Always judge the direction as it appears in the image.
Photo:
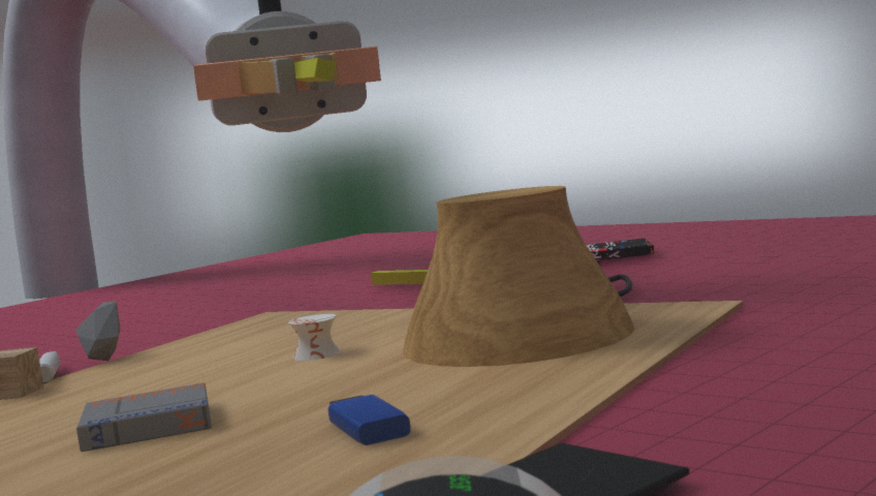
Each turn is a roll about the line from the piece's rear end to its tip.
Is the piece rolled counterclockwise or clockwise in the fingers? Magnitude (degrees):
Clockwise, 17 deg
